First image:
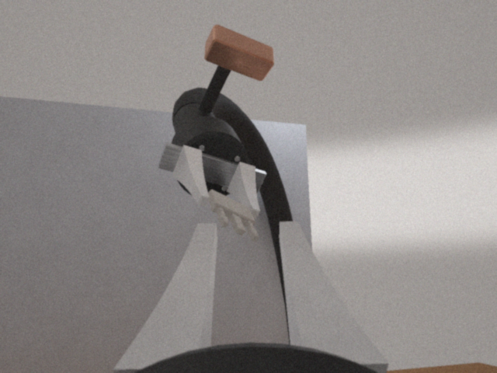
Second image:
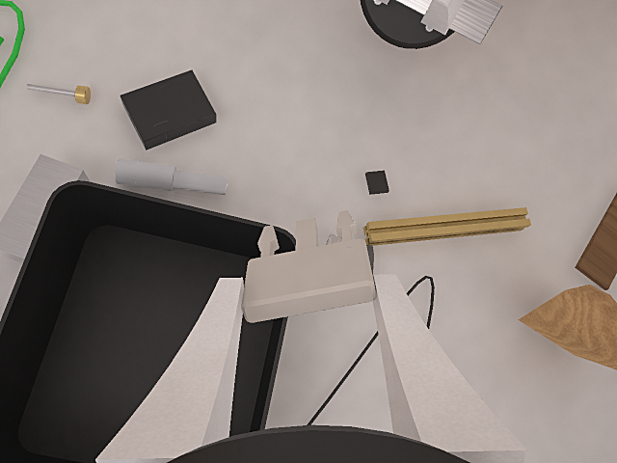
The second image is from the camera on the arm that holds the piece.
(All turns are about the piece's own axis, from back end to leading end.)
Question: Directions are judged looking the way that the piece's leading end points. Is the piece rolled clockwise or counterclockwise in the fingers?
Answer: Counterclockwise

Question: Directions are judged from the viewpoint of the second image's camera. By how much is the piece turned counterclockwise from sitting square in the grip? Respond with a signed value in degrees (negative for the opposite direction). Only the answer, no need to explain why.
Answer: 11

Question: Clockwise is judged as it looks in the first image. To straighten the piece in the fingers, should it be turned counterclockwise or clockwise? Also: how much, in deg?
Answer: Counterclockwise, 11°
